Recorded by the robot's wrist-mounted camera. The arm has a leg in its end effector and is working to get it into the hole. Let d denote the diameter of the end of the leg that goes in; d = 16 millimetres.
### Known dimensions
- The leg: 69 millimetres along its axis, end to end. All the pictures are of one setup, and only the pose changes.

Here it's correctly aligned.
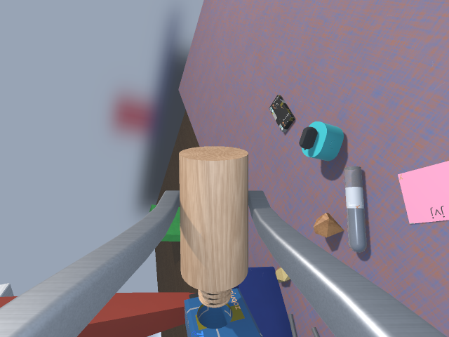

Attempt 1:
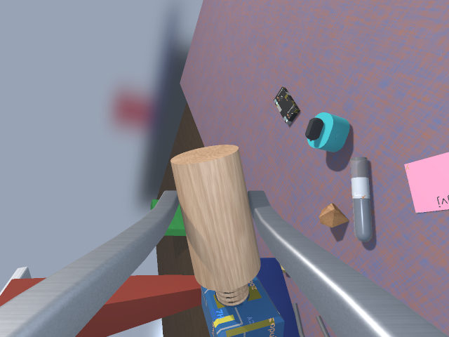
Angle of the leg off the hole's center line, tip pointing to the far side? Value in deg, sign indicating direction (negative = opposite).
0
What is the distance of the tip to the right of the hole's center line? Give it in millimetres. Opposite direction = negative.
0.3
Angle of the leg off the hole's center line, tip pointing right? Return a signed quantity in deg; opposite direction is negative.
10
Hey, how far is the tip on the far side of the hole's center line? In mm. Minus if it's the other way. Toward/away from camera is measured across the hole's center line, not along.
-4.4
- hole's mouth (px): (232, 293)
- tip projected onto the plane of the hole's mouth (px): (232, 300)
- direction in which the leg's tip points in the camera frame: [0.17, 0.95, 0.28]
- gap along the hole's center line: 4.0 mm

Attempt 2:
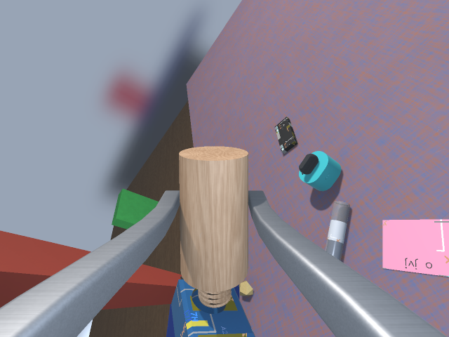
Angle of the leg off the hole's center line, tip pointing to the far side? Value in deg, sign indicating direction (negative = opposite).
5
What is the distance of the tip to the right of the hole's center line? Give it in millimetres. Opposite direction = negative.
2.0
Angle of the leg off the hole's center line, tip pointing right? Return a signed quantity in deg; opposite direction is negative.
16
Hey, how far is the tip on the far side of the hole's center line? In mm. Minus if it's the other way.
-0.9
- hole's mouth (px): (209, 298)
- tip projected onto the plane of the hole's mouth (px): (212, 301)
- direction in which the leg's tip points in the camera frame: [0.00, 0.96, 0.27]
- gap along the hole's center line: 3.7 mm

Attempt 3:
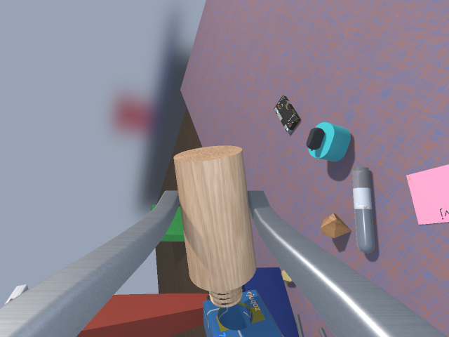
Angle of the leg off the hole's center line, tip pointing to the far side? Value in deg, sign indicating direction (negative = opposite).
0
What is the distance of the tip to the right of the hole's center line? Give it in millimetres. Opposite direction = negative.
-4.4
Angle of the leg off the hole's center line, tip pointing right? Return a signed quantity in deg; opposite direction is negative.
6
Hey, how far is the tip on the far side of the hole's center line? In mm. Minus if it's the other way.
-0.6
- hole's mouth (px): (235, 314)
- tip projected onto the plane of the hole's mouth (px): (226, 315)
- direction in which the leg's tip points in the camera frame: [0.11, 0.96, 0.26]
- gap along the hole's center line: 11.7 mm

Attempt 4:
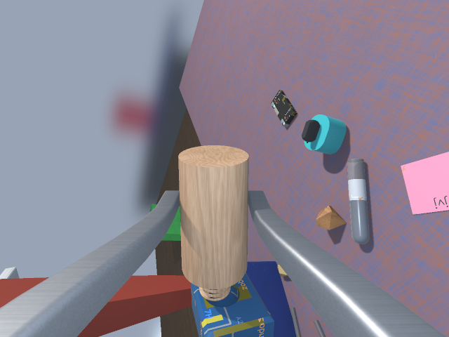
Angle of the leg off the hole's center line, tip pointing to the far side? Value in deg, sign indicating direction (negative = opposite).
6
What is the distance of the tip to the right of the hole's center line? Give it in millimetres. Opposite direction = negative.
-3.5
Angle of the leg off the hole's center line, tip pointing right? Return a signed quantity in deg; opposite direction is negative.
0
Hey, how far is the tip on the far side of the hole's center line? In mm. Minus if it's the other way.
2.2
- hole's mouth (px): (222, 293)
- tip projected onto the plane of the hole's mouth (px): (214, 289)
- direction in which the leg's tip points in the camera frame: [-0.01, 0.93, 0.36]
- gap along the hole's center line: 0.9 mm

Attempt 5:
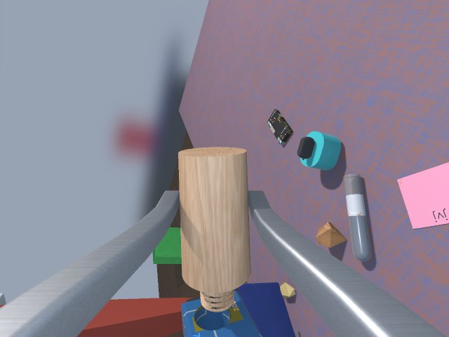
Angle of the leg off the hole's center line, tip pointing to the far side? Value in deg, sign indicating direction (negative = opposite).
1
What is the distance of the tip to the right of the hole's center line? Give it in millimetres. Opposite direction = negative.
2.5
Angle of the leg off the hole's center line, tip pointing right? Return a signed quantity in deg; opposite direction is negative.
0
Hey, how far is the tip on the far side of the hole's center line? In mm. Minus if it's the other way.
-0.2
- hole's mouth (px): (212, 315)
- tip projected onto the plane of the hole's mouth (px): (218, 315)
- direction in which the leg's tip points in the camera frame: [0.02, 0.98, 0.20]
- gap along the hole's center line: 8.0 mm

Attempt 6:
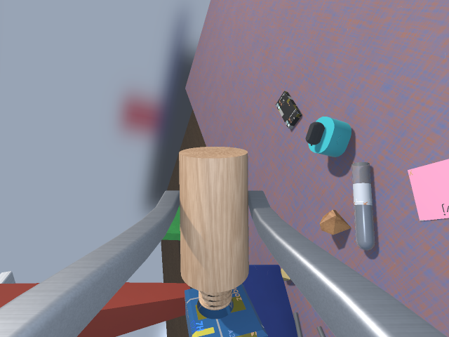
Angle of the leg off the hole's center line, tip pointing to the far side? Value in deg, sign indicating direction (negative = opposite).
-2
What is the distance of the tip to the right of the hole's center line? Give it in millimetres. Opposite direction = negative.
0.0
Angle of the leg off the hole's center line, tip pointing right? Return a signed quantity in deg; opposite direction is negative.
0
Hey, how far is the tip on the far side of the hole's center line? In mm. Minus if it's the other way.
-0.4
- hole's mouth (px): (215, 303)
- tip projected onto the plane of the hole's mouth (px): (215, 304)
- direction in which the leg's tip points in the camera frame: [0.00, 0.97, 0.23]
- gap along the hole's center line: 3.6 mm

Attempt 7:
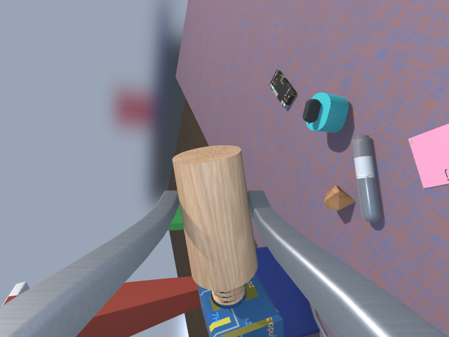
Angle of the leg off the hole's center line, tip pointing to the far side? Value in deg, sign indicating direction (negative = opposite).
-2
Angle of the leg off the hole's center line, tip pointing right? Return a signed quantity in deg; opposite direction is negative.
2
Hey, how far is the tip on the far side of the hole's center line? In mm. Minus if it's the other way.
-0.2
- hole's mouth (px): (228, 293)
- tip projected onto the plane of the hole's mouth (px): (228, 293)
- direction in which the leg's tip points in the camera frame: [0.13, 0.95, 0.29]
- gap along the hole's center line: 0.5 mm
